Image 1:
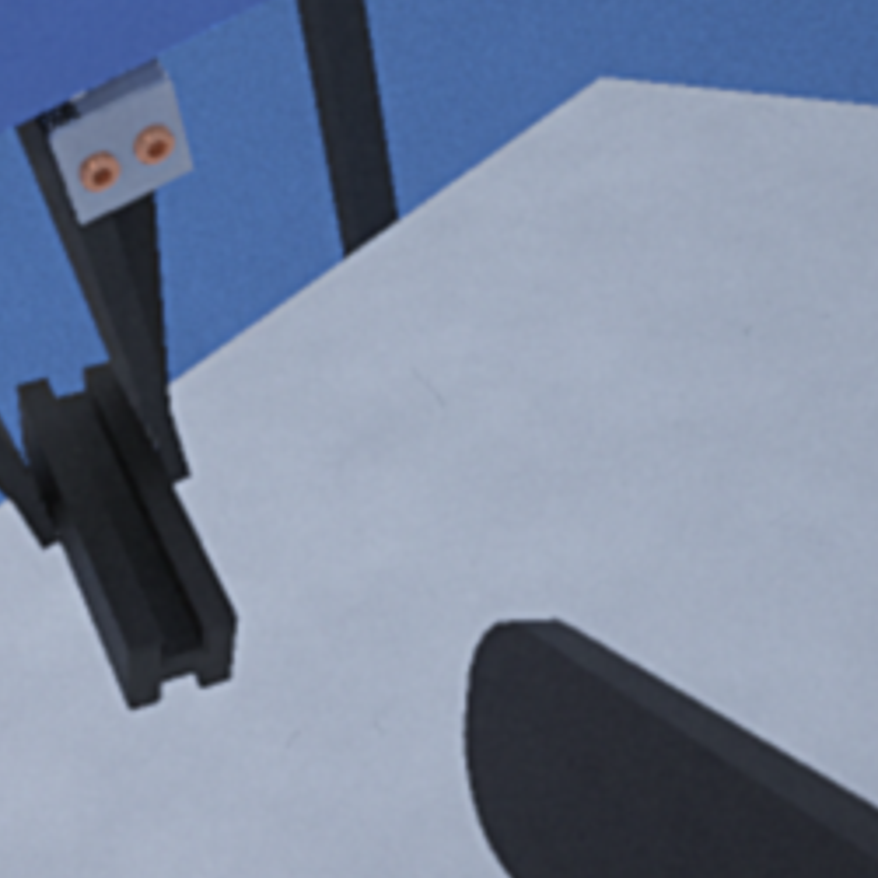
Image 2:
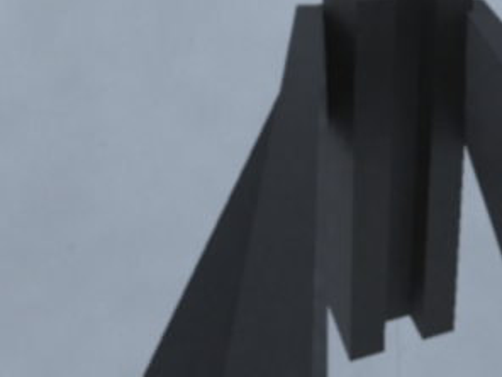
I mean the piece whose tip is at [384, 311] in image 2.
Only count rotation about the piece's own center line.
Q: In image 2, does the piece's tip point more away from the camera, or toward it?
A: Away
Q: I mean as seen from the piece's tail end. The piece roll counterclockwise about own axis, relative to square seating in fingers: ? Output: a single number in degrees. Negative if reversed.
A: +15
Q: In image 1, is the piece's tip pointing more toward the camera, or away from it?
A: Toward
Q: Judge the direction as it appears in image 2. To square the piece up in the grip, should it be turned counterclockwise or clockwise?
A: Clockwise
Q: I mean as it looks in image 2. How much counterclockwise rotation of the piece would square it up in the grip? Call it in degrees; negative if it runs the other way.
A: -15
